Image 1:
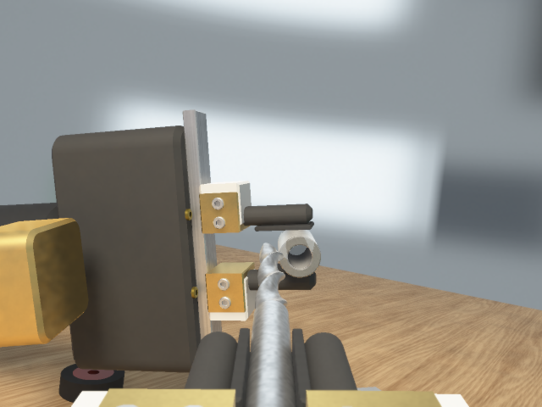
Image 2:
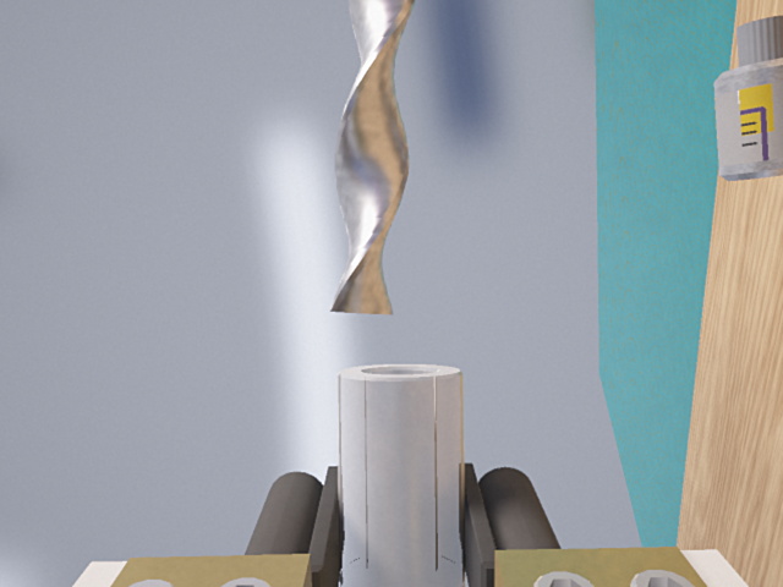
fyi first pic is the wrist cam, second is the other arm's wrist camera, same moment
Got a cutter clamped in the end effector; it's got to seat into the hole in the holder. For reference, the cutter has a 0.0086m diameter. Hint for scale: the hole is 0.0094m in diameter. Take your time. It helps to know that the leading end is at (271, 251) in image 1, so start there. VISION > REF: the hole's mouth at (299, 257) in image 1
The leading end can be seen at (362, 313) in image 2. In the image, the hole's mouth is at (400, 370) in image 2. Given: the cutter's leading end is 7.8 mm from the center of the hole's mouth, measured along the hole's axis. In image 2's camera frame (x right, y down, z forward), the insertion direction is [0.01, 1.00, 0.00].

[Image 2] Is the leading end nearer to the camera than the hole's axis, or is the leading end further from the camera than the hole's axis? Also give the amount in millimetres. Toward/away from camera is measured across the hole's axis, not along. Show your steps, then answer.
Image 2: leading end at (362, 313), hole at (400, 370)
Image 1: leading end at (271, 251), hole at (299, 257)
Let g be the gap along the axis, d the offset away from image 2's camera, and s the offset to the right in image 2
s ≈ -4.5 mm
In image 2 it looks 6.6 mm out along the axis: 0.99 g + 0.11 d = 6.6
In image 1 it looks -9.5 mm across the axis (right is positive): 0.98 d - 0.2 s = -9.5
Solving: g = 7.8 mm, d = -10.6 mm
Answer: 10.6 mm nearer
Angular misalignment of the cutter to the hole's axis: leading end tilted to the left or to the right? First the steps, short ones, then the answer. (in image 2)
Leading end at (362, 313)
30 mm back along its center line: (378, 50)
If it were straight, that would be at (359, 50)
The difference has a component of 19.8 px to the right
At about 8.77 px/mm, that's 19.8 / 8.77 = 2.3 mm
Its back end leans asin(2.3 / 30) = 4° that way, so its leading end points to the left
Answer: Left
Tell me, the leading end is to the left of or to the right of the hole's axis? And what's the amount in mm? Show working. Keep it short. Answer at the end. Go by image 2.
Leading end at (362, 313), hole at (400, 370)
Gap along the axis ≈ 7.8 mm
Pushed straight in, it lands at (363, 380)
Its miss has a component of 36.9 px to the left
Scale that way ≈ 8.15 px/mm
Offset = 36.9 / 8.15 = 4.5 mm
Answer: 4.5 mm left
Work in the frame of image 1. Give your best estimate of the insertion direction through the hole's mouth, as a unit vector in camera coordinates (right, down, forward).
[0.01, -0.11, 0.99]
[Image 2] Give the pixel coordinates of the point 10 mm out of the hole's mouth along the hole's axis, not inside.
(399, 293)
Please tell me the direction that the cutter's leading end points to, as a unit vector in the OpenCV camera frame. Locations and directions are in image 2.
[-0.06, 1.00, 0.01]
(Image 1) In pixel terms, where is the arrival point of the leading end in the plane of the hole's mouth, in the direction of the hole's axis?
(271, 247)
